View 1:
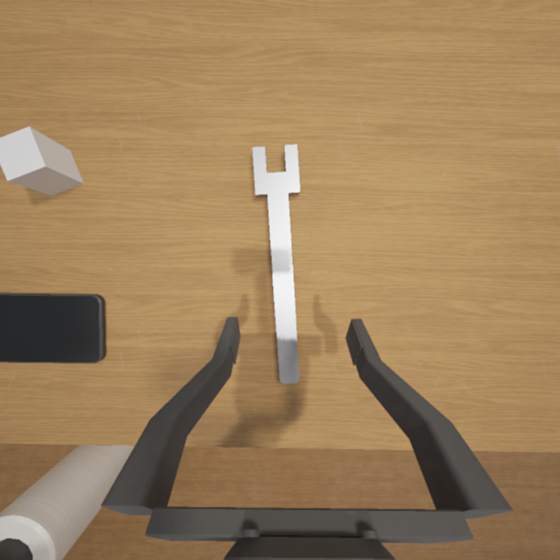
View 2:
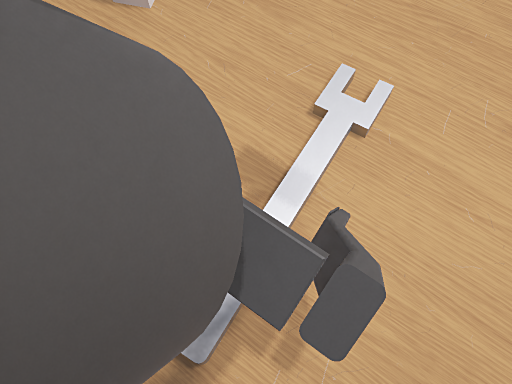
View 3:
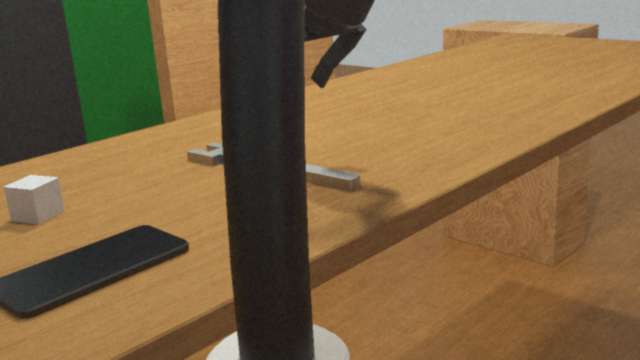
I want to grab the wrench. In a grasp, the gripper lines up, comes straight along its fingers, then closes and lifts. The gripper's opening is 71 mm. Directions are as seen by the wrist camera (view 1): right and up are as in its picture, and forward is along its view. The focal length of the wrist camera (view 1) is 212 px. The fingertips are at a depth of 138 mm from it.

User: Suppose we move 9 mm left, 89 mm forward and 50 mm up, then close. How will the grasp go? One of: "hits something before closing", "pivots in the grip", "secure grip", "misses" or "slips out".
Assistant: secure grip
